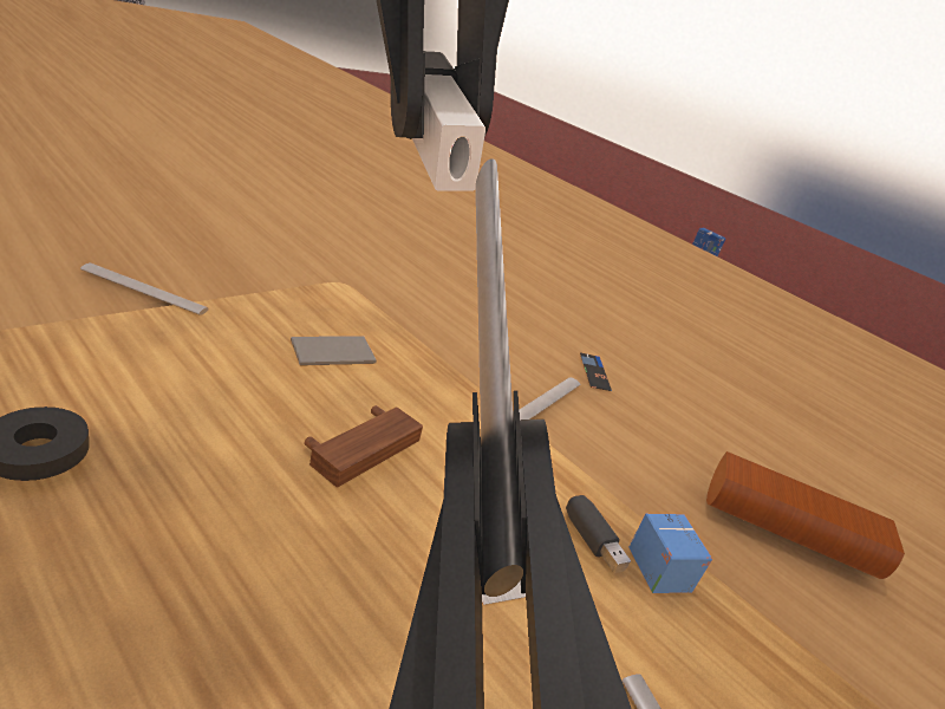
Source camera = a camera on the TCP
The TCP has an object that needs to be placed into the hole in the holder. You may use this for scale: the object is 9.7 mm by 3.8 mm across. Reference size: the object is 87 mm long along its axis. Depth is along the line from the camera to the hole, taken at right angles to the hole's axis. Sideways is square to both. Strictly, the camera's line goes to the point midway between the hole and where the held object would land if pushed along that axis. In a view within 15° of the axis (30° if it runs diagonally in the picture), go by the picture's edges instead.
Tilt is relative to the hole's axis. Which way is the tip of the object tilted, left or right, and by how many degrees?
Right, 15 degrees

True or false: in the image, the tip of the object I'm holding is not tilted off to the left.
True

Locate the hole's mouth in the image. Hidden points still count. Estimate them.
[459, 159]

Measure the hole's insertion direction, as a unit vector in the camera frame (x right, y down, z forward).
[-0.27, -0.67, 0.69]

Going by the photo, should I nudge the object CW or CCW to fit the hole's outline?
Nudge it 7° CCW.

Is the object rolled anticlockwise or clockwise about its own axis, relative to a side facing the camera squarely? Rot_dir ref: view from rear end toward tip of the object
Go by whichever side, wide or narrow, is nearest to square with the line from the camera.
Clockwise

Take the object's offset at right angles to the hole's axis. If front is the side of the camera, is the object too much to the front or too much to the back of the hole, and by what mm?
Too much to the front, 3.5 mm.

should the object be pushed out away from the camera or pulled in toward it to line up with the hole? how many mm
pushed out away from the camera, 3.5 mm

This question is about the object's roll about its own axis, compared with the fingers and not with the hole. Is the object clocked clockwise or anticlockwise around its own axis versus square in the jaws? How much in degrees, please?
Clockwise, 19°

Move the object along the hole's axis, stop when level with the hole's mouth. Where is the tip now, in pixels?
[464, 140]

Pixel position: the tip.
[486, 178]

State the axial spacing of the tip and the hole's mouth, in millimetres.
18.1 mm

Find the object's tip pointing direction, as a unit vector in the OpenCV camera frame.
[-0.01, -0.74, 0.67]
